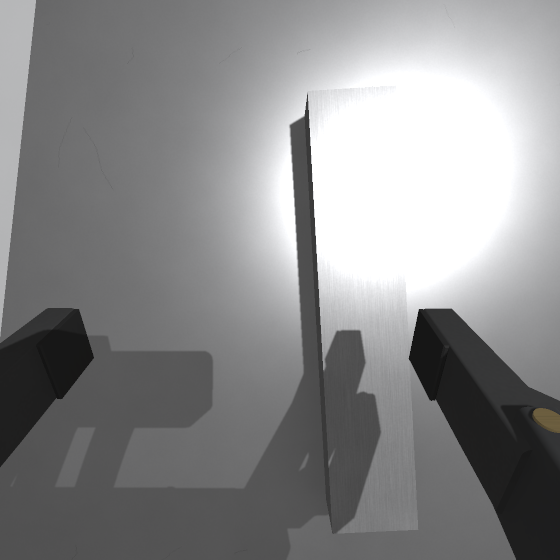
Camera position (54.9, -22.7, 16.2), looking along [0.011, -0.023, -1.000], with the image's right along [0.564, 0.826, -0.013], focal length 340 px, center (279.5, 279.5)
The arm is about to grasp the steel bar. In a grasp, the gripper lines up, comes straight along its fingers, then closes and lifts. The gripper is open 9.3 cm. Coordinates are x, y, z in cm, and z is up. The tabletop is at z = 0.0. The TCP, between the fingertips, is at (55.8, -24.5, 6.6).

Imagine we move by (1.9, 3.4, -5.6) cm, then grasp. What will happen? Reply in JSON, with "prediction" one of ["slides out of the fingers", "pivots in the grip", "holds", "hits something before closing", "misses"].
{"prediction": "holds"}

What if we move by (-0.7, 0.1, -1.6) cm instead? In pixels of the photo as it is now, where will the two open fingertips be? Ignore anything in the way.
(105, 308) and (385, 308)
